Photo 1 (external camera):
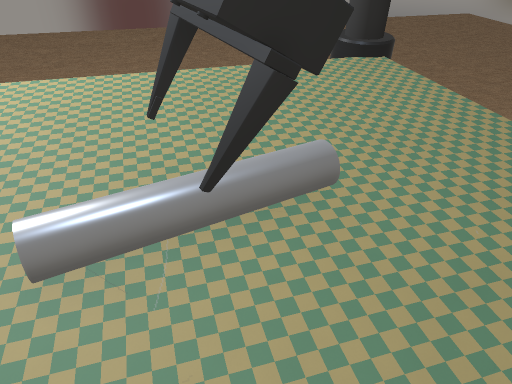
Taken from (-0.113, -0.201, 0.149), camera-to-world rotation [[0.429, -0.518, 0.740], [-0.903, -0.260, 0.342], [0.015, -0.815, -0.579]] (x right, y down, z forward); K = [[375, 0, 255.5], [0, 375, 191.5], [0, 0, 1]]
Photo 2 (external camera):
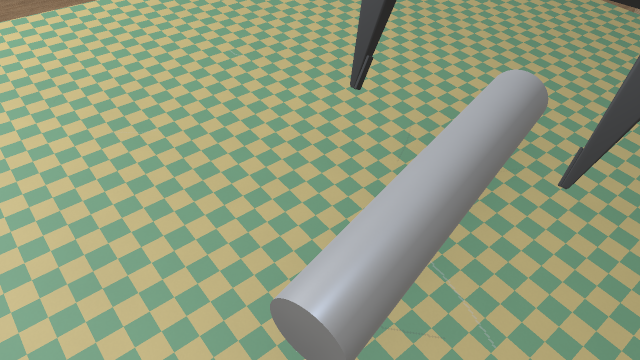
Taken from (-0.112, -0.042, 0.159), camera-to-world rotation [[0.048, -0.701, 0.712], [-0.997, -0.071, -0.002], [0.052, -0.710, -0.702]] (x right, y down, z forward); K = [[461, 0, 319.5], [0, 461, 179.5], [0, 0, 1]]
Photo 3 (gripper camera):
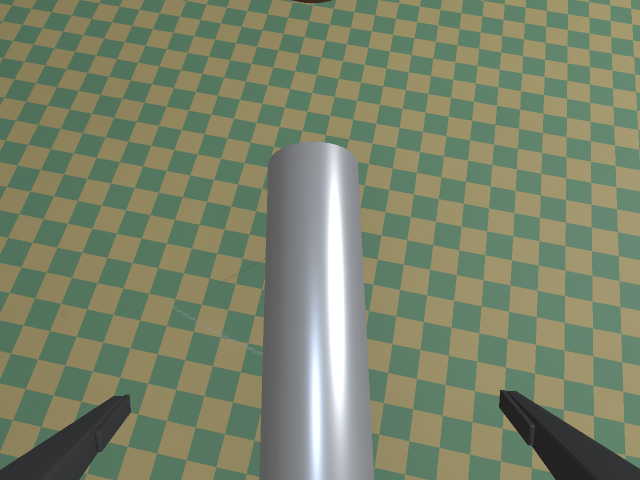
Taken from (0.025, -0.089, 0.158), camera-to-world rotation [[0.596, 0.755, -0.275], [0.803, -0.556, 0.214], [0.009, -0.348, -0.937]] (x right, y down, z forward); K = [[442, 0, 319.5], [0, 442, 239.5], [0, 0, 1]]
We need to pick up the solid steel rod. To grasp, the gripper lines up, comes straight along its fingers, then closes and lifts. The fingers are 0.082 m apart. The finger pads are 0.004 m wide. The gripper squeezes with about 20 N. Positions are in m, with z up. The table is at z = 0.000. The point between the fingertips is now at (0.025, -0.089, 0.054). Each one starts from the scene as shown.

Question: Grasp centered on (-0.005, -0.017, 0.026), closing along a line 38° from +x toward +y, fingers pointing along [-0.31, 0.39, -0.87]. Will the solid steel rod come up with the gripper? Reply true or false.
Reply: false

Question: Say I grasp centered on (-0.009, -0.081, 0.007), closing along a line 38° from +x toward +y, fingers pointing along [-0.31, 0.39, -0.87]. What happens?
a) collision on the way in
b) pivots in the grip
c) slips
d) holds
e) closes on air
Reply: b

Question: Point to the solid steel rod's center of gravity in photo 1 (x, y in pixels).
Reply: (199, 199)

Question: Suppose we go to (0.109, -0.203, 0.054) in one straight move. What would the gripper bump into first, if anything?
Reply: Nothing
